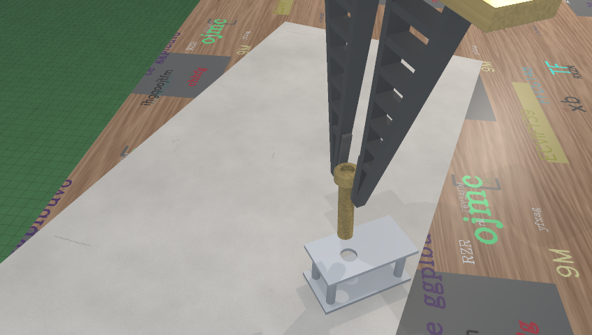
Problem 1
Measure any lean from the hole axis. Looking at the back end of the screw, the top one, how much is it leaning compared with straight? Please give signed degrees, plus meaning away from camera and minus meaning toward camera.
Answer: +4°
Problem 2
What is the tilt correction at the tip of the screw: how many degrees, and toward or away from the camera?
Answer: 4° away from the camera
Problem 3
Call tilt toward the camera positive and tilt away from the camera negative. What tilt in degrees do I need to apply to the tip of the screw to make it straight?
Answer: -4°
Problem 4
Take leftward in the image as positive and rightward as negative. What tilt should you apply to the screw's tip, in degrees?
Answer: 3°
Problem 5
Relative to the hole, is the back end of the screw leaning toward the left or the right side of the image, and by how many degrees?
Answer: Toward the left side, 3 degrees
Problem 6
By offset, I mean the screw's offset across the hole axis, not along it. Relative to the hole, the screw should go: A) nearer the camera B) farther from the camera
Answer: B
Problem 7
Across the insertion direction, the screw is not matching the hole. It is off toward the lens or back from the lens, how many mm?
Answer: Toward the lens, 2.4 mm.
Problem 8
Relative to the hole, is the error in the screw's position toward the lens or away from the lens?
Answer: Toward the lens
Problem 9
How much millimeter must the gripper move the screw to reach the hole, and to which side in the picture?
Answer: 3.2 mm to the right
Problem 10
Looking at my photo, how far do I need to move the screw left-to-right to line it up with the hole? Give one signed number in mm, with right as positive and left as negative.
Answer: +3.2 mm
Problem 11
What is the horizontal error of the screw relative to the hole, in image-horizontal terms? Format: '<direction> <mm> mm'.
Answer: left 3.2 mm
